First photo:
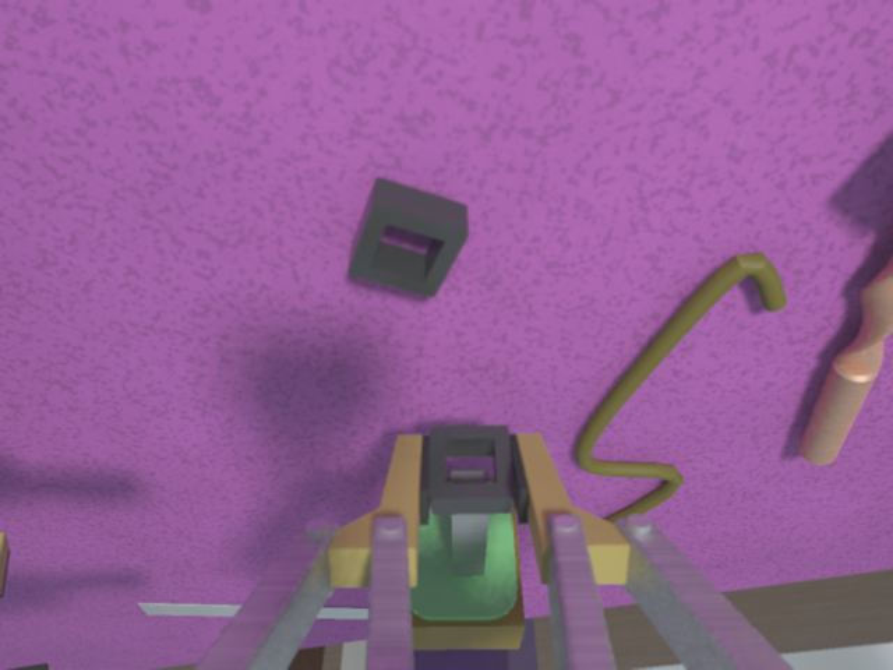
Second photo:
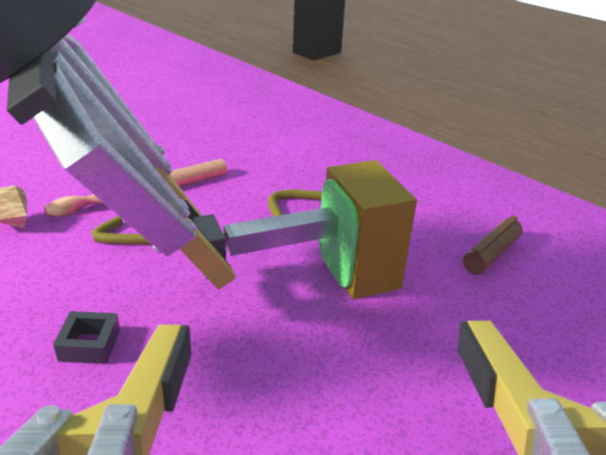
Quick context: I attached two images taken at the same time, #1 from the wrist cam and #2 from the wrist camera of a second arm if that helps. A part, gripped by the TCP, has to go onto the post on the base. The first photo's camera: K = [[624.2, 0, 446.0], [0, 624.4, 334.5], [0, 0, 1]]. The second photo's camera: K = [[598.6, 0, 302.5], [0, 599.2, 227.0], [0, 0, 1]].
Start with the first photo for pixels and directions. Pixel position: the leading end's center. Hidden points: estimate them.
[470, 477]
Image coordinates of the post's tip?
[470, 488]
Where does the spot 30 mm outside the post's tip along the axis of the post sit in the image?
[471, 429]
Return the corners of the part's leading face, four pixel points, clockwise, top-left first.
[431, 444], [506, 443], [512, 514], [431, 515]
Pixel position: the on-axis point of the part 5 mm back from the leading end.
[470, 468]
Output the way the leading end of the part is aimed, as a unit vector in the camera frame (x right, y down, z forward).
[0.02, 0.65, 0.76]
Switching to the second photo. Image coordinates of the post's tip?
[226, 240]
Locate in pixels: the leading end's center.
[220, 244]
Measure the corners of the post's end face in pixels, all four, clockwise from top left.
[223, 225], [229, 237], [230, 256], [224, 243]
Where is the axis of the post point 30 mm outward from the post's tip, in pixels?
[160, 252]
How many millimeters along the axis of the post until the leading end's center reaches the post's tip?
3 mm
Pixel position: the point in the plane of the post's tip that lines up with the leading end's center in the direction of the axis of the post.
[226, 243]
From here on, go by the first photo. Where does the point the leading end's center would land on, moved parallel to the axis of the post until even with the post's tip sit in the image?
[470, 483]
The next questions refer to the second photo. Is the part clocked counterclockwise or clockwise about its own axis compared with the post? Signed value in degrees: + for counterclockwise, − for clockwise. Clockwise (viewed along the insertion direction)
0.4
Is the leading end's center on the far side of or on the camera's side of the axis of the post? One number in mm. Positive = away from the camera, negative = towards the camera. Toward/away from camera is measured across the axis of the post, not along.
1
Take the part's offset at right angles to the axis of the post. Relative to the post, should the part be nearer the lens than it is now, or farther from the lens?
Nearer
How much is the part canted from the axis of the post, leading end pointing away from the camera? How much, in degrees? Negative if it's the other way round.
0.0
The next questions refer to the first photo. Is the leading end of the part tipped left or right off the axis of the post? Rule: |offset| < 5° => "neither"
neither
